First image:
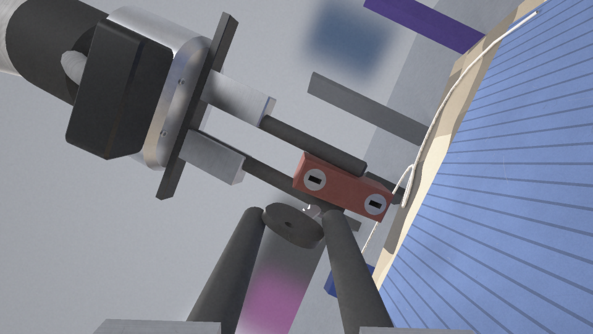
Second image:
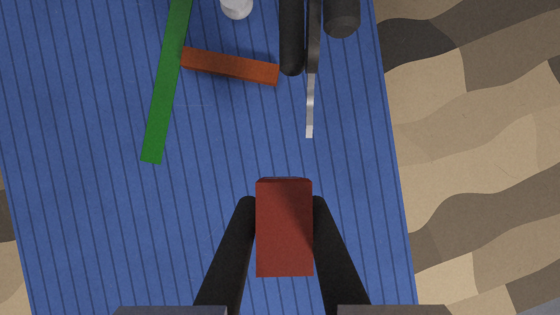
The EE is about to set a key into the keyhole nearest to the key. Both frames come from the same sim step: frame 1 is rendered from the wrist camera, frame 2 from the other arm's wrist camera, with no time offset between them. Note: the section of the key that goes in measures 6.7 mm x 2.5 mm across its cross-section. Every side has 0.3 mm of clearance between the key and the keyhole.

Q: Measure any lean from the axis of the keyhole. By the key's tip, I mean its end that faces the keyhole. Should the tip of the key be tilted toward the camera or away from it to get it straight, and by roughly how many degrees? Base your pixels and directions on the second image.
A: Toward the camera, 20°
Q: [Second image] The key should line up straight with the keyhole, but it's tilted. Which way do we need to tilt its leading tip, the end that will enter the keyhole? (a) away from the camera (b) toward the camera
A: b
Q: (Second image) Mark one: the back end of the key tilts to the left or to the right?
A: right
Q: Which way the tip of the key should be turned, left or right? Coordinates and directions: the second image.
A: It should be turned to the right.
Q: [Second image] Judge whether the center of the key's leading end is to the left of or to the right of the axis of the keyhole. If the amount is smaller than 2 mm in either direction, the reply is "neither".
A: Right
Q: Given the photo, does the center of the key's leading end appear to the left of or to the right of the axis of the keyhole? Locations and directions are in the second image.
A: Right
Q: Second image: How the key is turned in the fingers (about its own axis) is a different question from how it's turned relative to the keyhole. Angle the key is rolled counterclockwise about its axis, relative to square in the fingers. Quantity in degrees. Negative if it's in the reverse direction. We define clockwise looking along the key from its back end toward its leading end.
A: -26
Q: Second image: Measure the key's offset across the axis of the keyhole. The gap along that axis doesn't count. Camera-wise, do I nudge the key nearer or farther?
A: nearer
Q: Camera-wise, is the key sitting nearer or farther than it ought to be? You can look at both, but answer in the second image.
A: farther
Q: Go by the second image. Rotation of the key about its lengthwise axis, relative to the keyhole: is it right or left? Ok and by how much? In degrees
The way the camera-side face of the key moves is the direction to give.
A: Left, 4°
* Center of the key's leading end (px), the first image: (316, 207)
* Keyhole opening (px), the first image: (314, 179)
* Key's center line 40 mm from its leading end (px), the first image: (290, 226)
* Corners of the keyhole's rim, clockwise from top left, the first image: (310, 174), (321, 179), (319, 184), (307, 179)
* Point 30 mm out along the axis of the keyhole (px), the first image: (318, 195)
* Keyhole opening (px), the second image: (282, 178)
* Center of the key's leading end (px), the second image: (308, 137)
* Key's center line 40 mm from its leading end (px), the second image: (312, 19)
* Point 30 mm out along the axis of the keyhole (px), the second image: (281, 95)
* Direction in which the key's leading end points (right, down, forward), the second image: [0.00, 0.95, 0.30]
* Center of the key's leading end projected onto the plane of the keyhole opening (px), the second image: (309, 177)
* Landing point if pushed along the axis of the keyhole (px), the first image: (314, 198)
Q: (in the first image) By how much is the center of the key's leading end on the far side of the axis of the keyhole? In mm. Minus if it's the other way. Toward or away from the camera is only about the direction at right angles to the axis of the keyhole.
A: 11
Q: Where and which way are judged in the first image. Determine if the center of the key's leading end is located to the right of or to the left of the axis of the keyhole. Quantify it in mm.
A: Left, 2 mm
